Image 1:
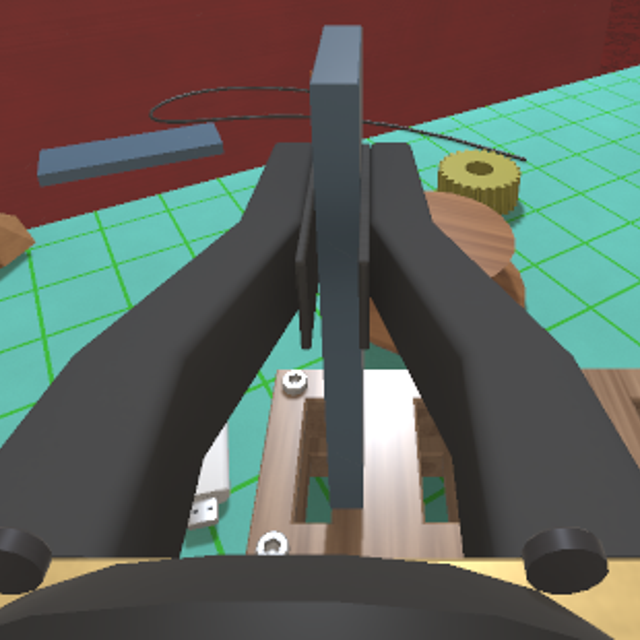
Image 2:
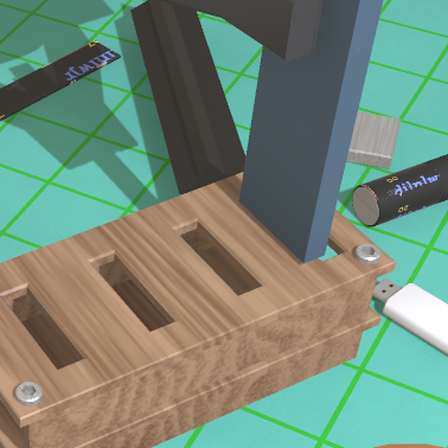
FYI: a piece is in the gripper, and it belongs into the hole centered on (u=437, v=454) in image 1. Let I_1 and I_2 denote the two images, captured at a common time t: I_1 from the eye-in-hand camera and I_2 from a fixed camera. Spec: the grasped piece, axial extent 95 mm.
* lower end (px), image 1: (348, 446)
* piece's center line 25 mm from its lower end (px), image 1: (346, 367)
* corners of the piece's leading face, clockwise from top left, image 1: (337, 394), (364, 394), (363, 509), (329, 509)
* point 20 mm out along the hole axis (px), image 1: (441, 393)
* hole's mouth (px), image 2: (217, 255)
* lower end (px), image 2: (280, 228)
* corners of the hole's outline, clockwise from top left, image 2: (174, 228), (197, 219), (262, 284), (238, 293)
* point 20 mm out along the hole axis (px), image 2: (224, 198)
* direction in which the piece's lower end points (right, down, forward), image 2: [0.04, 0.69, 0.73]
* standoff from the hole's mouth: 1.7 mm
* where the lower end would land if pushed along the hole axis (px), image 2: (279, 232)
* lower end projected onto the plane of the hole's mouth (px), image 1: (349, 451)
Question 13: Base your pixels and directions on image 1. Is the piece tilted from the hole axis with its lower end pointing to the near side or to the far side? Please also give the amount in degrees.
near side, 1°
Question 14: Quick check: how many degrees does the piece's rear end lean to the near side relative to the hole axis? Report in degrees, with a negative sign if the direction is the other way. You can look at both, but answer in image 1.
-1
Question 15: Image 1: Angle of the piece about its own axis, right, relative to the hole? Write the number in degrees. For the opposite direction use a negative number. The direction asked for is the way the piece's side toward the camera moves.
0
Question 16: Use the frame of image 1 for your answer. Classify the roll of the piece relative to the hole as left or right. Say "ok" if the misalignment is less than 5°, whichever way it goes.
ok
